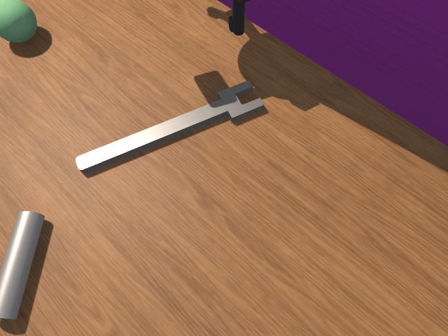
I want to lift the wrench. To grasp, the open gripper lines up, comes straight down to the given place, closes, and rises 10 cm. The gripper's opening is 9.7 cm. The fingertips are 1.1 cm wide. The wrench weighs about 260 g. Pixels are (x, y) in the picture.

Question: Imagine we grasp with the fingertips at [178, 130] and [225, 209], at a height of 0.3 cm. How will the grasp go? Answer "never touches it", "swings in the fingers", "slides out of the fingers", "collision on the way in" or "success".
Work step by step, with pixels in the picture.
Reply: Way in: a finger hits the wrench at [171, 129].
Answer: collision on the way in
